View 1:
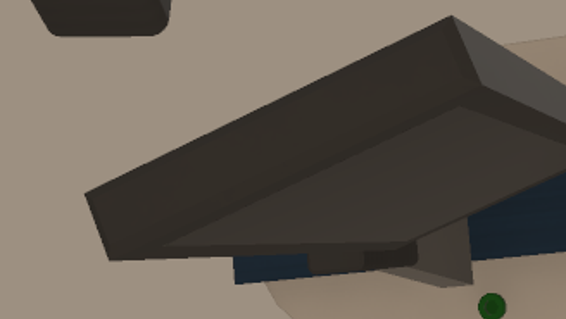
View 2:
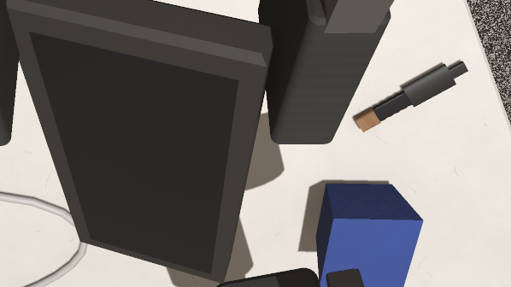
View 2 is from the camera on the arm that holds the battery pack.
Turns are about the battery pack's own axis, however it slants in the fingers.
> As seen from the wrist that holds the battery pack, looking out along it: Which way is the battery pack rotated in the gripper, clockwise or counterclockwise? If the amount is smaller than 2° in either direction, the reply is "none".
clockwise

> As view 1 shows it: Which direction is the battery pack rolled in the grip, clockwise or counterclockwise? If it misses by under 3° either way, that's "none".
counterclockwise

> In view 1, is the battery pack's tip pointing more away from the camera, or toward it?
toward
